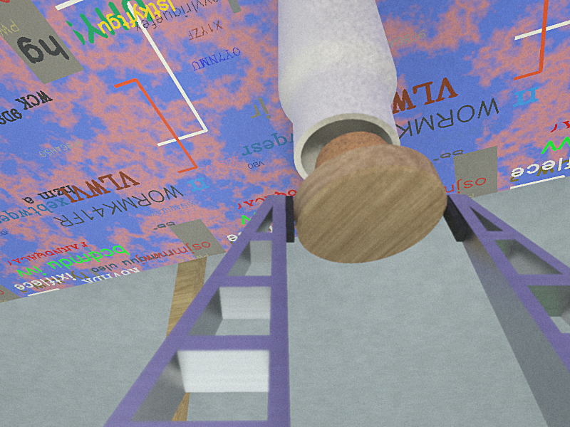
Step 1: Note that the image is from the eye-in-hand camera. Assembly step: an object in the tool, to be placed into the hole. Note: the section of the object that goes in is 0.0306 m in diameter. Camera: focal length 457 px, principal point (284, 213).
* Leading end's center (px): (352, 160)
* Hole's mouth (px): (346, 156)
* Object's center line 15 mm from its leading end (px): (363, 195)
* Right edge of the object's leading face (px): (388, 151)
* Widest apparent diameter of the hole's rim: 93 px
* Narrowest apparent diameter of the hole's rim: 68 px
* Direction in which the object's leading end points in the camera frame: [-0.13, -0.76, 0.63]
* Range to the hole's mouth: 15.8 cm

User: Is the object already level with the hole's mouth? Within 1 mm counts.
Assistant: No
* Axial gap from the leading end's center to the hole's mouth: 9 mm
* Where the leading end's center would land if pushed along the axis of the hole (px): (349, 142)

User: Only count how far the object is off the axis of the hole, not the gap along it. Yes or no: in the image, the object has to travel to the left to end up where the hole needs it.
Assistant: Yes

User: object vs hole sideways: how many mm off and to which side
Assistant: 1 mm, right

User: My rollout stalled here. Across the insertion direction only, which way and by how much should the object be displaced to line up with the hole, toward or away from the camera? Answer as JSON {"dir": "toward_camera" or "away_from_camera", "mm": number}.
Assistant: {"dir": "away_from_camera", "mm": 6}

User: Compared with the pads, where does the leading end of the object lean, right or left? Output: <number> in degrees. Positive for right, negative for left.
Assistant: -7

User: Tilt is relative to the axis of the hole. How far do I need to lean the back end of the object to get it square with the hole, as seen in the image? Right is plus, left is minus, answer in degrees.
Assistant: -7°

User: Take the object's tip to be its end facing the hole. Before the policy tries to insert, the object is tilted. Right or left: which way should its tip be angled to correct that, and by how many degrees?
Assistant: Right, 7 degrees
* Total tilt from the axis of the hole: 7°
